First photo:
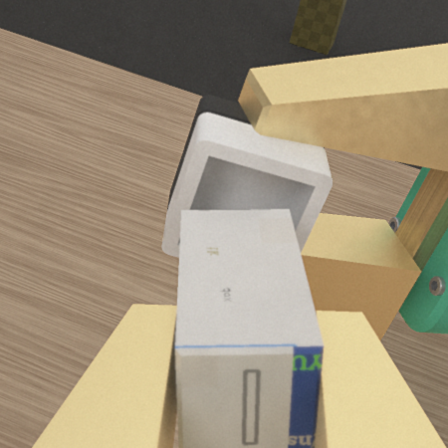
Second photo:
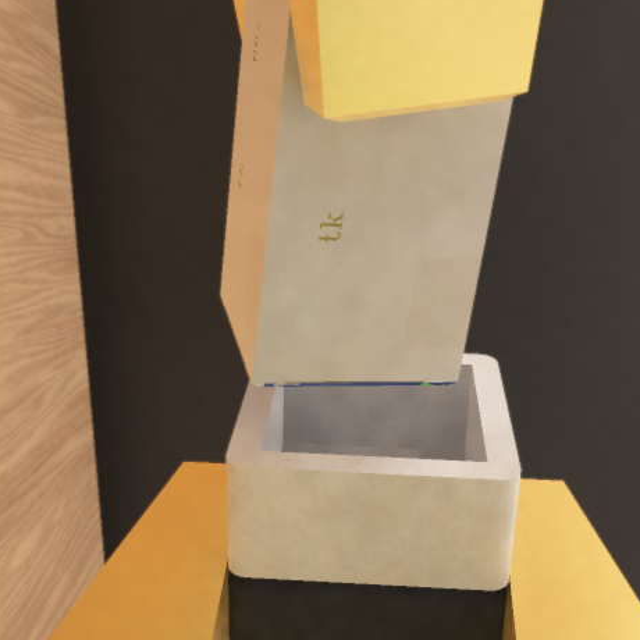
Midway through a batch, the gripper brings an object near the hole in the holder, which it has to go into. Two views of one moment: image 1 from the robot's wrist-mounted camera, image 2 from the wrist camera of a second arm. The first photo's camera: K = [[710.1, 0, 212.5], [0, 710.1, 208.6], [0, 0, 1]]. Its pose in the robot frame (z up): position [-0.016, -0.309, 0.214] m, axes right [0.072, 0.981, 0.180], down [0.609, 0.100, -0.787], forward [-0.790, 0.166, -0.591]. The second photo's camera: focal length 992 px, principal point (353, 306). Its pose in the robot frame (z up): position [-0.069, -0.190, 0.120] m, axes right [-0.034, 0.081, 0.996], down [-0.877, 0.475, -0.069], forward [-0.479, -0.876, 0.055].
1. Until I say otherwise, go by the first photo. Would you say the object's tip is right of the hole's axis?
No
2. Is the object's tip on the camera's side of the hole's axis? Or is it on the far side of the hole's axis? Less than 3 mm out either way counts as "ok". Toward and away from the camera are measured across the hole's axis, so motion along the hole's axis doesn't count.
Far side
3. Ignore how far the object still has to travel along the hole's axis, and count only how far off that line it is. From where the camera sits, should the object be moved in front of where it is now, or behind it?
in front
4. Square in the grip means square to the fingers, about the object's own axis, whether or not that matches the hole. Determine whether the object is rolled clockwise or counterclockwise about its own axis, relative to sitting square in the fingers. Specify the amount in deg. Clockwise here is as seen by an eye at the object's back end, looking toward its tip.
Counterclockwise, 0.4°
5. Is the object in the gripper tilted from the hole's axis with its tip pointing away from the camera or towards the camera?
Away
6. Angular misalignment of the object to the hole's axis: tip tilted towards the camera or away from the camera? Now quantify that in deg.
Away, 5.1°
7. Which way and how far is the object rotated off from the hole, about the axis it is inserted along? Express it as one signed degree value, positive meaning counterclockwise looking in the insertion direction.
+17.6°
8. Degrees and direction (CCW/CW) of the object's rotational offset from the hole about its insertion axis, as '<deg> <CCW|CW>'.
17.6 CCW
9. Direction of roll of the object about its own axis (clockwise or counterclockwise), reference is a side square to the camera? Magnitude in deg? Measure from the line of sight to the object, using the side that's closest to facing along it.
Clockwise, 5.0°
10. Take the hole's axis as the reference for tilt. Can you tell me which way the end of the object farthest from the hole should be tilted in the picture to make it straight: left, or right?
Left
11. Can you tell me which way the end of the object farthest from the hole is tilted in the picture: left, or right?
Right
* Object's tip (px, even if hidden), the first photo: (234, 254)
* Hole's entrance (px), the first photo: (244, 216)
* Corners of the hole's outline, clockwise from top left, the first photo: (208, 155), (315, 186), (277, 271), (177, 244)
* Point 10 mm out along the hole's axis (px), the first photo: (245, 244)
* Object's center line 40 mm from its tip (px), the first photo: (246, 389)
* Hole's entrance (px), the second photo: (375, 403)
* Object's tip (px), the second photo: (331, 342)
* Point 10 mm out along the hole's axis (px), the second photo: (379, 318)
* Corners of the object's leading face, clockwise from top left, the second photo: (227, 303), (391, 306), (447, 385), (257, 386)
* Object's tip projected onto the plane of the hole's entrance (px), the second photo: (329, 399)
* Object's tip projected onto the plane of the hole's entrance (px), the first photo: (234, 235)
